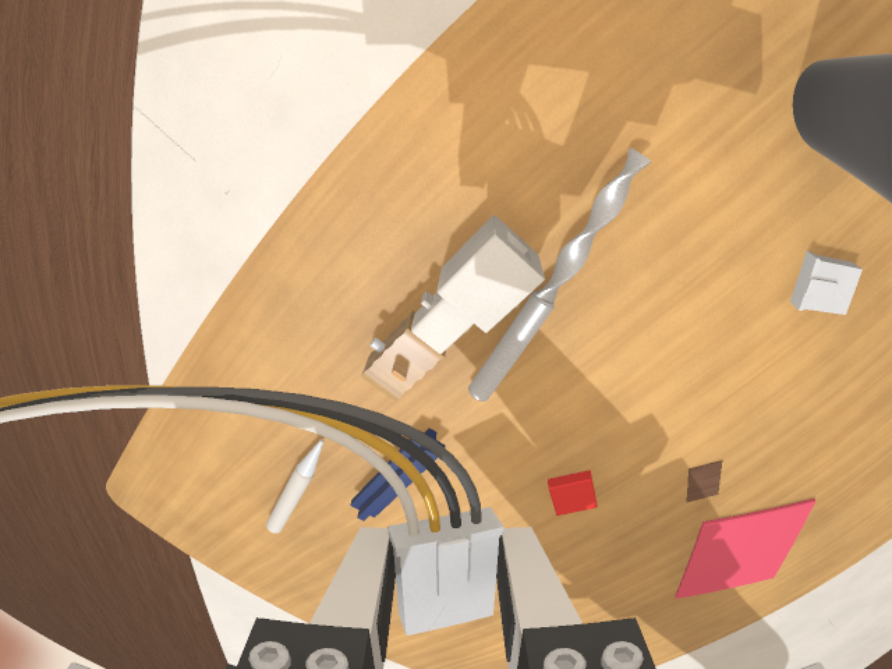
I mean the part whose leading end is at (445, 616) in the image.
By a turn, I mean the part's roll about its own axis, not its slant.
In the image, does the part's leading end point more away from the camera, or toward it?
Away

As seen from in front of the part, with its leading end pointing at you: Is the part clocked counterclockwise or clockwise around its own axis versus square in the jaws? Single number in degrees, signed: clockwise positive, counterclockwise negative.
+18
